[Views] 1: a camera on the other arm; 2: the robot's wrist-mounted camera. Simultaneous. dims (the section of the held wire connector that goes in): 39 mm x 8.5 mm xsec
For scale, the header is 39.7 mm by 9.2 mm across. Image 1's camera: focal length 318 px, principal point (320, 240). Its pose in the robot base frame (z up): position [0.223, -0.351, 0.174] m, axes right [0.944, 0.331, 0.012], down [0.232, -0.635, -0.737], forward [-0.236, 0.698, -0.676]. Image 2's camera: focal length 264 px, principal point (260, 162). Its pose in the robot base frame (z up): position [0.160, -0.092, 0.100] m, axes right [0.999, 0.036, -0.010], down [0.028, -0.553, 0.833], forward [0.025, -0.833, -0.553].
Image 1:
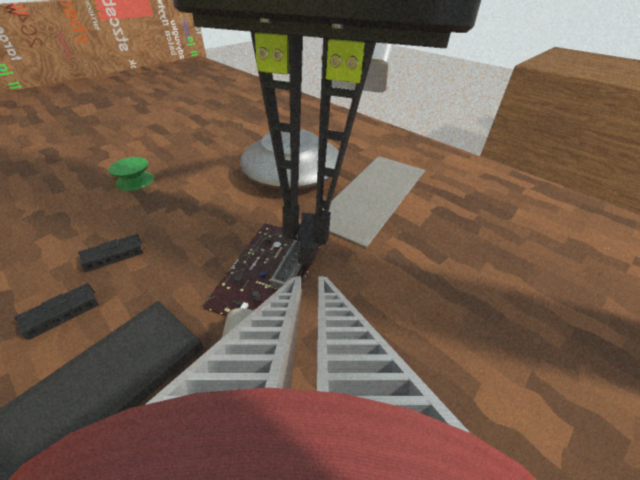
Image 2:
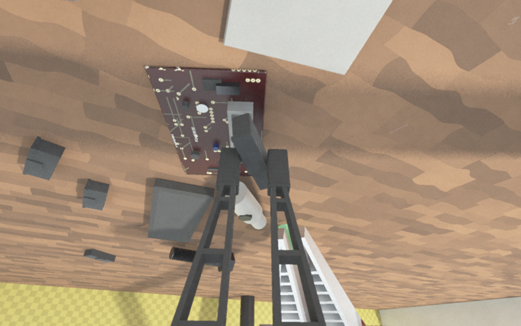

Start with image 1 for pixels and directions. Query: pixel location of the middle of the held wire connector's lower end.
(304, 246)
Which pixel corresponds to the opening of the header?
(291, 260)
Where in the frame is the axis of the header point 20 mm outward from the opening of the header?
(289, 240)
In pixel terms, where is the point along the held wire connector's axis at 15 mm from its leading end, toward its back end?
(307, 229)
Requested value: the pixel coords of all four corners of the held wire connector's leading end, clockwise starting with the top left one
(299, 229), (310, 230), (310, 265), (297, 263)
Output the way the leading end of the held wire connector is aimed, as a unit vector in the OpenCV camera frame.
[-0.15, 0.78, 0.60]
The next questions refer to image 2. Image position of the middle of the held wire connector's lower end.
(253, 142)
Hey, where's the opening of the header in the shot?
(241, 139)
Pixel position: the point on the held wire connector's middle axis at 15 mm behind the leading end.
(256, 165)
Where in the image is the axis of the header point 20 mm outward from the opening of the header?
(239, 170)
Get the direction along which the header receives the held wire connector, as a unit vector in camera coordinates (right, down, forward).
[0.01, -0.83, 0.55]
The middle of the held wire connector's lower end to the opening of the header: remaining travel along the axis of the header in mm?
9 mm
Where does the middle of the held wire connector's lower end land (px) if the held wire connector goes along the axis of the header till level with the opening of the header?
(254, 129)
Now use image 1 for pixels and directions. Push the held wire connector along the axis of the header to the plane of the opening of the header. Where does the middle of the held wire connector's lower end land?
(304, 254)
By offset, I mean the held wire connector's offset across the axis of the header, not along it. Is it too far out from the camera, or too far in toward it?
Too far out from the camera, 5 mm.
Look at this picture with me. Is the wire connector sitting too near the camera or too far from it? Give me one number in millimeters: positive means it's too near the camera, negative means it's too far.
-5 mm
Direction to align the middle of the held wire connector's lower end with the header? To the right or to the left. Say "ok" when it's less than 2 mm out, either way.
left
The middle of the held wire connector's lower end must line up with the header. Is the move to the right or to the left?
left
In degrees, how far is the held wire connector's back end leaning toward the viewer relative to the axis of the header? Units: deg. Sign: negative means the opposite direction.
-4
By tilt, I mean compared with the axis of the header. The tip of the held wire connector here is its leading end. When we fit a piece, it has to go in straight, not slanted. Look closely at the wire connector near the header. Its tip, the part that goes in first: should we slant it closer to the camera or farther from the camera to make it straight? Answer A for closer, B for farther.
B
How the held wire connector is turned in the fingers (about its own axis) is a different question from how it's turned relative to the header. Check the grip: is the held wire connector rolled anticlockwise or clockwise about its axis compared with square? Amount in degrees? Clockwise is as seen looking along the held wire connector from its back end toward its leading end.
anticlockwise, 20°
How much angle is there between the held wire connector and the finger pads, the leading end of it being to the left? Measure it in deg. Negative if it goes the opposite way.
6
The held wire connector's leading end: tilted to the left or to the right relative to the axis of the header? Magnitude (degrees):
left, 8°
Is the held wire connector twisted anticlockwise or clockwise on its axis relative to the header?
anticlockwise
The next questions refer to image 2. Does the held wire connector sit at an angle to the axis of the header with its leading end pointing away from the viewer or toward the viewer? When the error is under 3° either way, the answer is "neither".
away
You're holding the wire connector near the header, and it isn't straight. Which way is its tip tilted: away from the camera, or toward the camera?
away
